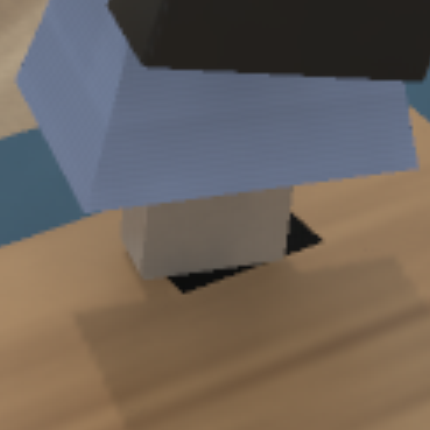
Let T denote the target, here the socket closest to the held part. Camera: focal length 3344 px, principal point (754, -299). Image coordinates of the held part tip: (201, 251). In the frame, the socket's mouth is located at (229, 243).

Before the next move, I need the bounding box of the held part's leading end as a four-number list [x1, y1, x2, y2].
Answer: [123, 224, 280, 280]
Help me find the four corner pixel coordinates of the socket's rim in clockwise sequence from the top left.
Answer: (133, 246), (274, 196), (324, 241), (183, 294)
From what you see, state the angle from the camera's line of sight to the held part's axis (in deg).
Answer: 55°
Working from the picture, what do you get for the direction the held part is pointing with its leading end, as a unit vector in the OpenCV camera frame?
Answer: [-0.16, 0.90, 0.41]
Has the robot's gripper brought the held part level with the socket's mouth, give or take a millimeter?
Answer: Yes
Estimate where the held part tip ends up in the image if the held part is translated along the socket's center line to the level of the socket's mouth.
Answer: (201, 255)
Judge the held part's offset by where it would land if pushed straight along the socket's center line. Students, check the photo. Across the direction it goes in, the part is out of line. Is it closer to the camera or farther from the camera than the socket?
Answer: Closer
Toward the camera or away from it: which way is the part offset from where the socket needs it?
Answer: Toward
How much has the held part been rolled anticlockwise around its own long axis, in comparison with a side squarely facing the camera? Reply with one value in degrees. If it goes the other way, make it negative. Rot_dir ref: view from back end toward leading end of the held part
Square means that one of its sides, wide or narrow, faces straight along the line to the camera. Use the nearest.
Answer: 22
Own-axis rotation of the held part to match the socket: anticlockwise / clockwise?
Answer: Anticlockwise
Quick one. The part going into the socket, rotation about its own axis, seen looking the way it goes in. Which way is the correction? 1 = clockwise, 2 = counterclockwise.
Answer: 2
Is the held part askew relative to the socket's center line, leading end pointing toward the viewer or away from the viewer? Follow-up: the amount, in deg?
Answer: Toward, 2°
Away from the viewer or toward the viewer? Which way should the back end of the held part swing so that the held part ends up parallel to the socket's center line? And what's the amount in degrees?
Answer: Toward, 2°
